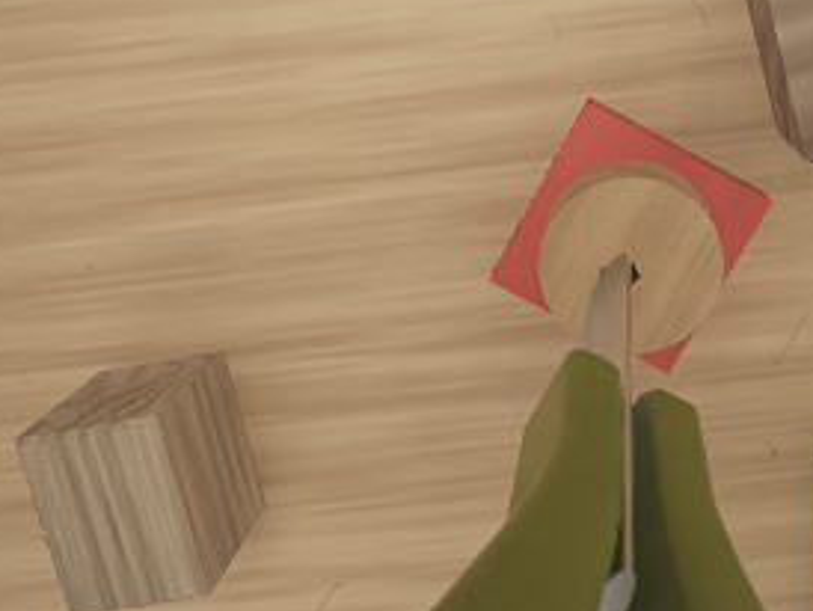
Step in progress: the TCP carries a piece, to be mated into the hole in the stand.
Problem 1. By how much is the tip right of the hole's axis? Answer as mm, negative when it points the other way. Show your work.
Tip at [608, 274], hole at [626, 274]
Gap along the axis ≈ 0.1 mm
Pushed straight in, it lands at [608, 274]
Its miss has a component of 18.4 px left
Scale that way ≈ 6.59 px/mm
Offset = 18.4 / 6.59 = 2.8 mm
Answer: -2.8

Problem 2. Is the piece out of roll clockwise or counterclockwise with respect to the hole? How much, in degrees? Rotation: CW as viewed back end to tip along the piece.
Can't tell exactly from this view: probably between 13 degrees clockwise and 17 degrees counterclockwise. I'd look again from closer, or from another side.

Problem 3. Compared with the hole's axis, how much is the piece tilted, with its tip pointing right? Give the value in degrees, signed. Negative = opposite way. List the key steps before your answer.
Tip at [608, 274]
50 mm back along its center line: [607, 454]
If it were straight, that would be at [607, 454]
The difference has a component of 0.0 px right
At about 10.5 px/mm, that's 0.0 / 10.5 = 0.0 mm
Its back end leans asin(0.0 / 50) = 0° that way
Answer: 0

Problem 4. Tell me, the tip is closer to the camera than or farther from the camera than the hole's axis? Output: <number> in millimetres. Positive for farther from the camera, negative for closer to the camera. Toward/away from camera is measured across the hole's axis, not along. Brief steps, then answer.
Tip at [608, 274], hole at [626, 274]
Gap along the axis ≈ 0.1 mm
Pushed straight in, it lands at [608, 274]
Its miss has a component of 1.0 px closer to the camera
Scale that way ≈ 6.29 px/mm
Offset = 1.0 / 6.29 = 0.2 mm
Answer: -0.2
